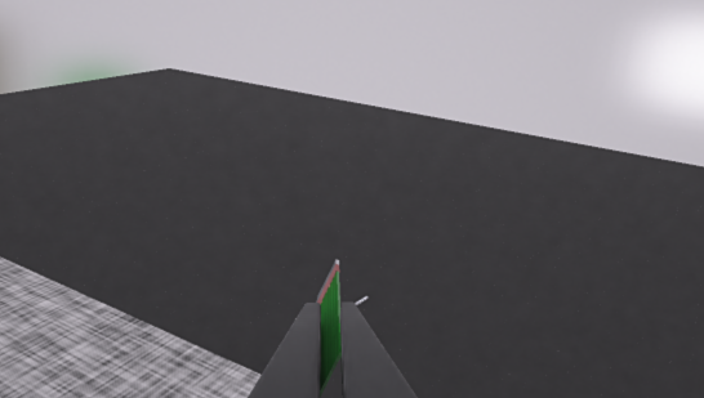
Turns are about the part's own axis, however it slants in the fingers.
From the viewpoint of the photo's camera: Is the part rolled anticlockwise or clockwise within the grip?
Clockwise
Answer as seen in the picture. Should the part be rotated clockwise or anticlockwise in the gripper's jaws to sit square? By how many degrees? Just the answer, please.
Anticlockwise, 26 degrees
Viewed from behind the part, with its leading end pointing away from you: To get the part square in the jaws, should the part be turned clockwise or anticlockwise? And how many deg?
Anticlockwise, 26 degrees
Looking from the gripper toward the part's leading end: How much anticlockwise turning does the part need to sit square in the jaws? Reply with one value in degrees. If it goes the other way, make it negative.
+26
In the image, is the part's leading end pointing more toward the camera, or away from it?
Away
